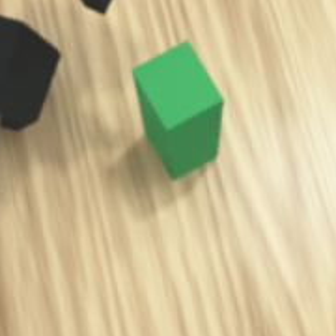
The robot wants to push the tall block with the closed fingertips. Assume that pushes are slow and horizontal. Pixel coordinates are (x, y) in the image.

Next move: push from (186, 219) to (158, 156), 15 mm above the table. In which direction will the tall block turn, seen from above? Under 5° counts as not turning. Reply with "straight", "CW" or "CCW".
CW
